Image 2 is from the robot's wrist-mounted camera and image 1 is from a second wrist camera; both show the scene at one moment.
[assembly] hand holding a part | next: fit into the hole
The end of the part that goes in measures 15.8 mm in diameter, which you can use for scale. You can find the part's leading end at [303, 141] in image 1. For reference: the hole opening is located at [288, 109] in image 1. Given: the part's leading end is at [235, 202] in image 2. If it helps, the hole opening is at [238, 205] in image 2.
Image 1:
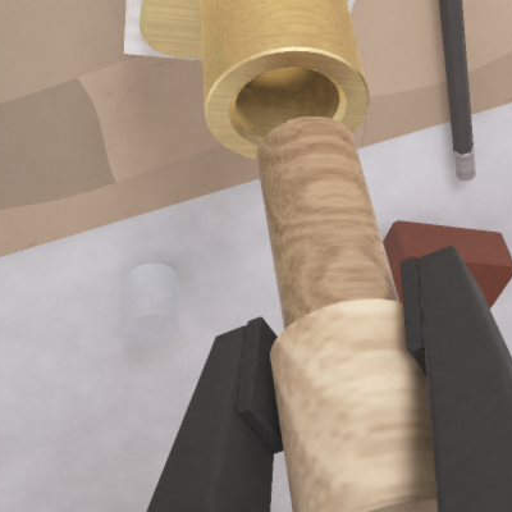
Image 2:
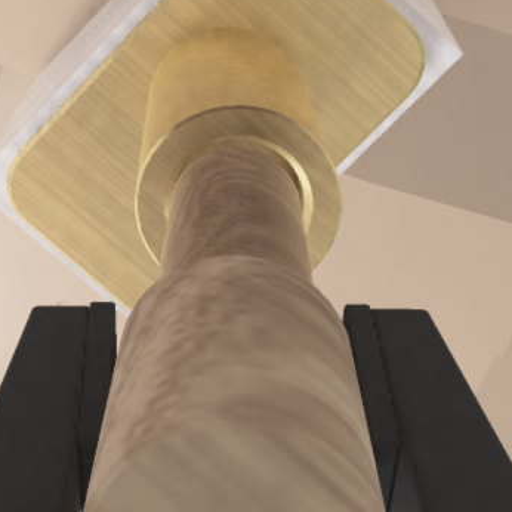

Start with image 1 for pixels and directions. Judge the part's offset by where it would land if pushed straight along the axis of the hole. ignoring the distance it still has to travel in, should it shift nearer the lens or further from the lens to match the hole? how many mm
nearer the lens, 2 mm
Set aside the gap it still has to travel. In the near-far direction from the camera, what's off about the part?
It's too far from the camera.
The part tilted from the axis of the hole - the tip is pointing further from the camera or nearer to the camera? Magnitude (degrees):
further, 0.5 degrees
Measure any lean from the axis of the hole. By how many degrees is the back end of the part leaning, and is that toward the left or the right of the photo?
2.7°, toward the right.
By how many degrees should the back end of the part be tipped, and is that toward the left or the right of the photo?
2.7°, toward the left.
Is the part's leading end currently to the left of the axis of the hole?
no
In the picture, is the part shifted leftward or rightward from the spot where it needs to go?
It's shifted rightward.
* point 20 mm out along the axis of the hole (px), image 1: [302, 209]
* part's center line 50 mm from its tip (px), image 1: [373, 457]
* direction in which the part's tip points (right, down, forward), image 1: [-0.19, -0.66, 0.72]
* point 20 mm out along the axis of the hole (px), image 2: [247, 281]
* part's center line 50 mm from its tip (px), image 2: [234, 477]
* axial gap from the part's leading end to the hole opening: 5 mm
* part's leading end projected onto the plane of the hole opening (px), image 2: [233, 185]
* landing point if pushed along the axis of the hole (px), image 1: [300, 117]
